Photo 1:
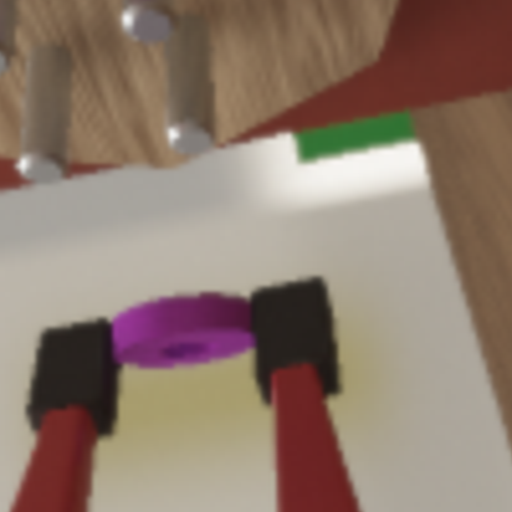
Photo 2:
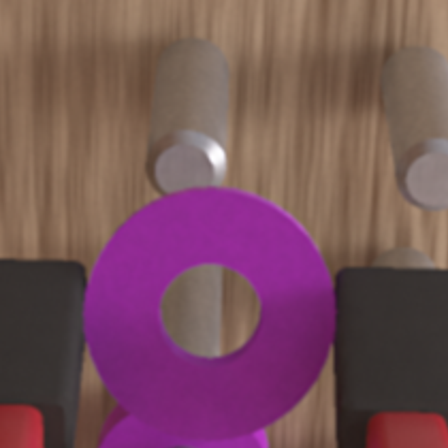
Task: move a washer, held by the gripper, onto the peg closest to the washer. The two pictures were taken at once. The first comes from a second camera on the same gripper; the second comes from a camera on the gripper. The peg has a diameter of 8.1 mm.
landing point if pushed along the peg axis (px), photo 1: [177, 153]
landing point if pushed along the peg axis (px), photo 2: [216, 155]
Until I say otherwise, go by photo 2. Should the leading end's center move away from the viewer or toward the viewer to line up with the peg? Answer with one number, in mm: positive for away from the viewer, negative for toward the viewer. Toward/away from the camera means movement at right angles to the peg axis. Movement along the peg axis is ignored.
2.0
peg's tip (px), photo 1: [193, 142]
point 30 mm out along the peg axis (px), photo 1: [201, 291]
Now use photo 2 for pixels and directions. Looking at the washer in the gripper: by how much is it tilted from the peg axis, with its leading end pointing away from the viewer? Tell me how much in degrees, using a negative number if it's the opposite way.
21.0
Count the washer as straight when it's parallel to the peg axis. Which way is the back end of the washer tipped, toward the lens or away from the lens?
Toward the lens
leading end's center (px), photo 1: [183, 313]
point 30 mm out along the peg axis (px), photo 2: [174, 314]
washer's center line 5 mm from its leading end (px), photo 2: [210, 315]
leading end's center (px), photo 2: [210, 307]
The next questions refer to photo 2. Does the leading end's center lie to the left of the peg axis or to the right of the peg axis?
right
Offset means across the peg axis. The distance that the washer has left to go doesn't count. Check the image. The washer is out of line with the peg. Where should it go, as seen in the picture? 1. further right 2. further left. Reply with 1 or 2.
2
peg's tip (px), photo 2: [185, 171]
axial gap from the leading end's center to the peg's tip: 32.1 mm
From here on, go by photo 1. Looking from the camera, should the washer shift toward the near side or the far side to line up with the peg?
Near side
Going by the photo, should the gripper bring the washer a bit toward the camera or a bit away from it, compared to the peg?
A bit toward the camera, 2.5 mm.
